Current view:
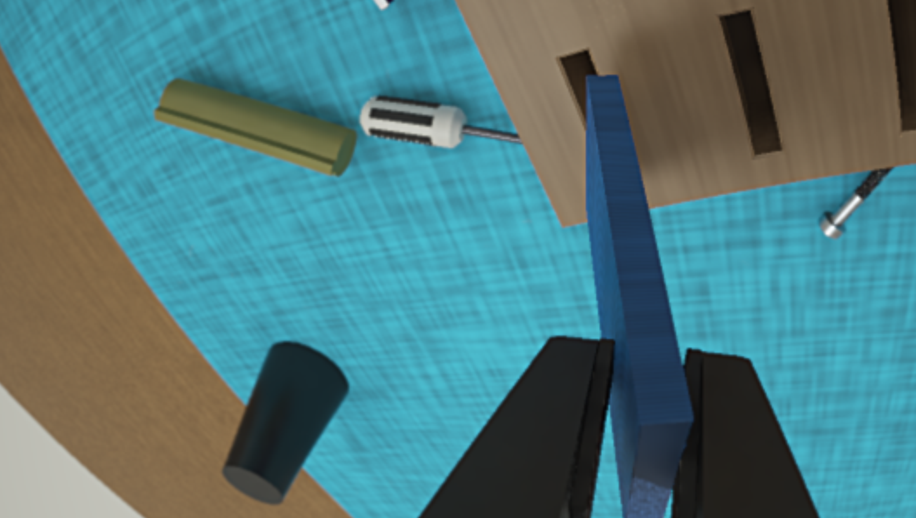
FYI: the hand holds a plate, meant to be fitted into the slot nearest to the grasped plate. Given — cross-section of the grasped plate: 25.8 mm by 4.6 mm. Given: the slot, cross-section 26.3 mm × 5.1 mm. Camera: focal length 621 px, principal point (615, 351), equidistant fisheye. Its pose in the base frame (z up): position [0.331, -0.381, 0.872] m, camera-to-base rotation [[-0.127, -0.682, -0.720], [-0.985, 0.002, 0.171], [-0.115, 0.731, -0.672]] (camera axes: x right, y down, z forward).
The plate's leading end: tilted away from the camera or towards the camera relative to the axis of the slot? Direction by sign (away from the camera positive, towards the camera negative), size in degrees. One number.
-3
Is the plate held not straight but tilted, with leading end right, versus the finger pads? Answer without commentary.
no
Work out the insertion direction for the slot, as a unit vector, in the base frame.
[0.00, 0.00, -1.00]
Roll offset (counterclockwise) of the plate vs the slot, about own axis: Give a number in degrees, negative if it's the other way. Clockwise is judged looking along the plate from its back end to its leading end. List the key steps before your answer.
Across its leading end, its midline runs from (585, 144) to (614, 143)
Matched to the slot, that would run from (586, 148) to (613, 139)
So it's rolled about 21° clockwise
Answer: -21
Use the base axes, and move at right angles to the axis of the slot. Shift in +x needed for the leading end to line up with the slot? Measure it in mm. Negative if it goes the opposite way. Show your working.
Move right ≈ -1.1 mm, along [-0.39, -0.92, 0.00]
Move away from the camera ≈ 0.3 mm, along [-0.92, 0.39, 0.00]
x: -1.1 × -0.39 + 0.3 × -0.92 = 0.2 mm
Answer: 0.2
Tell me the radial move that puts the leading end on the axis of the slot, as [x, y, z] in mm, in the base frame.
[0.1, 1.2, 0.0]
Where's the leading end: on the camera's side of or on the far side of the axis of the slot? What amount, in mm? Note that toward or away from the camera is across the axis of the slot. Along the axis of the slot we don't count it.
0.3 mm to the camera's side
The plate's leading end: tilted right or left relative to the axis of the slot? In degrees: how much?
14° left
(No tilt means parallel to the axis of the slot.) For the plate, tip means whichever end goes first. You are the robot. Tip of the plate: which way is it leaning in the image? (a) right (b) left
b
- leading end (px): (600, 143)
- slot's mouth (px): (599, 122)
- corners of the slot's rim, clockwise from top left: (558, 59), (587, 50), (636, 180), (610, 186)
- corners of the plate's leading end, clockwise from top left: (586, 75), (617, 74), (611, 203), (585, 204)
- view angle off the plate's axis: 35°
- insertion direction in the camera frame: [0.12, -0.73, 0.67]
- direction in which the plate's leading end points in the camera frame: [-0.11, -0.80, 0.58]
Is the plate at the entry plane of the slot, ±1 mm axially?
no
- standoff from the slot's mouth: 8.0 mm
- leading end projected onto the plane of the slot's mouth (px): (606, 122)
